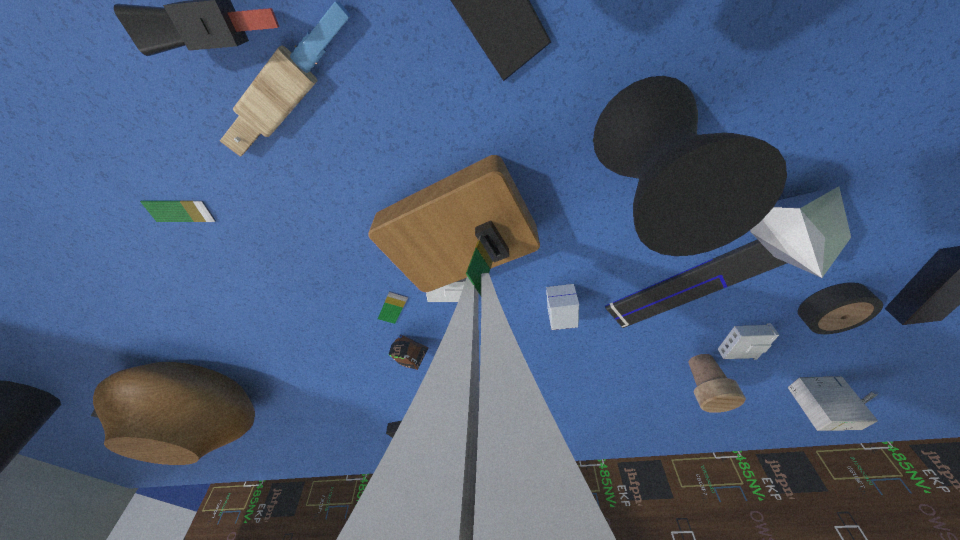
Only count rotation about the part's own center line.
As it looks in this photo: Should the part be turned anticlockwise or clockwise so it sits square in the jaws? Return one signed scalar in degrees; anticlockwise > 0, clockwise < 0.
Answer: -19

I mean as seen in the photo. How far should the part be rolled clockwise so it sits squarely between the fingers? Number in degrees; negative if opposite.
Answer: 19
